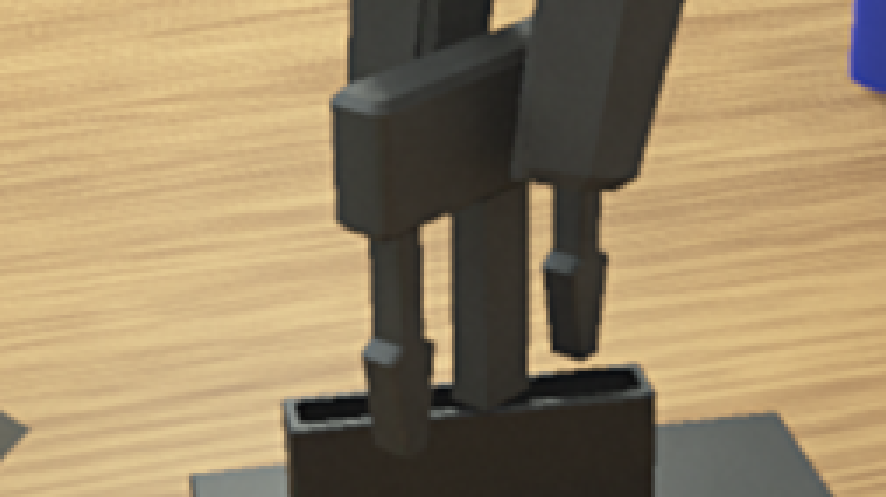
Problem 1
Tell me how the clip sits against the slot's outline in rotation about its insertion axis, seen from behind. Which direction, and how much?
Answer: Counterclockwise, 39.3 degrees

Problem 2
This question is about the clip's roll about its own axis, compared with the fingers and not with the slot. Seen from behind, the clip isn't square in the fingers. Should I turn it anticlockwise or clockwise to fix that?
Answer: anticlockwise

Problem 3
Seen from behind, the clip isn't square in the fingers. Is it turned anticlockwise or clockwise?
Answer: clockwise

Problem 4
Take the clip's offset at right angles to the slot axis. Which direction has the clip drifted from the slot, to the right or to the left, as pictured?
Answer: It has drifted to the right.
